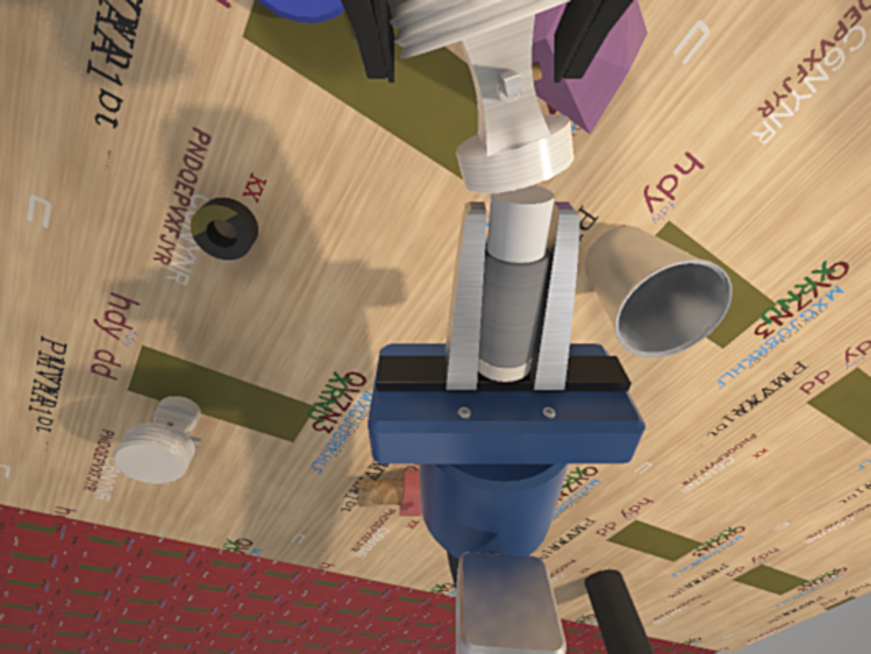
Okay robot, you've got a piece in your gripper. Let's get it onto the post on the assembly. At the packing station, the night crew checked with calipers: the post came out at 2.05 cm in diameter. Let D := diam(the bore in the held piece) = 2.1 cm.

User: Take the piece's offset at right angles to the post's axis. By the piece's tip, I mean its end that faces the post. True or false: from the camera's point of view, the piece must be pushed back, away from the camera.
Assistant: True
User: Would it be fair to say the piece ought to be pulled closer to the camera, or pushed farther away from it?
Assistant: pushed
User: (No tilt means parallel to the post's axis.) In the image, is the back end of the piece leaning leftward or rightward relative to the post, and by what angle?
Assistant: Leftward, 16.5°
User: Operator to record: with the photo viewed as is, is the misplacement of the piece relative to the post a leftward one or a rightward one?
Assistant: Leftward
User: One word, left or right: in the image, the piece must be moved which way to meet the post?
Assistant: right
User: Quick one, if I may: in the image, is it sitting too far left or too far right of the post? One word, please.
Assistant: left
